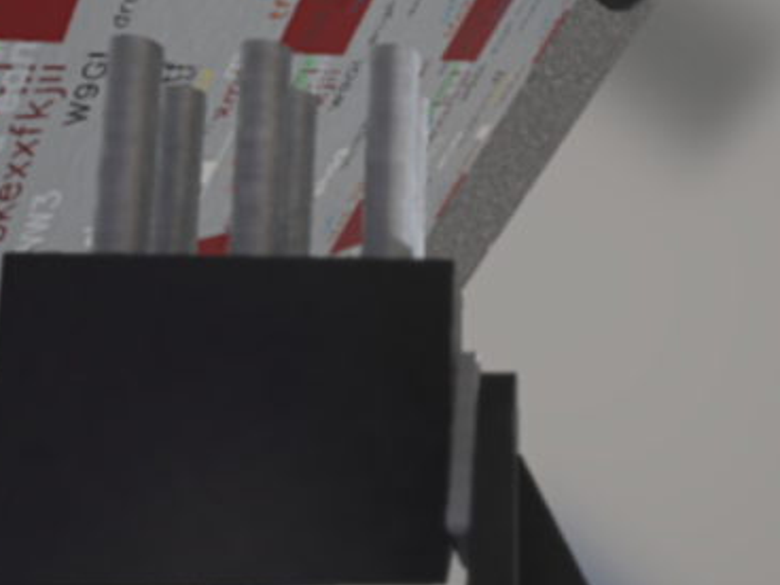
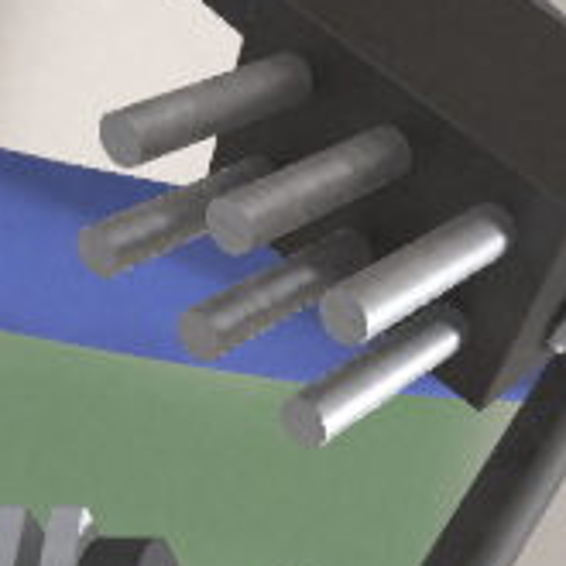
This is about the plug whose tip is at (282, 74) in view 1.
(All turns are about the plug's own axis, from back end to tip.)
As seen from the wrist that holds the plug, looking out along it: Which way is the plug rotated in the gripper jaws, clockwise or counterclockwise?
clockwise
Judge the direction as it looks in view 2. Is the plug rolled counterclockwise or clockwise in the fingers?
counterclockwise
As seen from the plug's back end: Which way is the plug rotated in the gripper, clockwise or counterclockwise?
clockwise
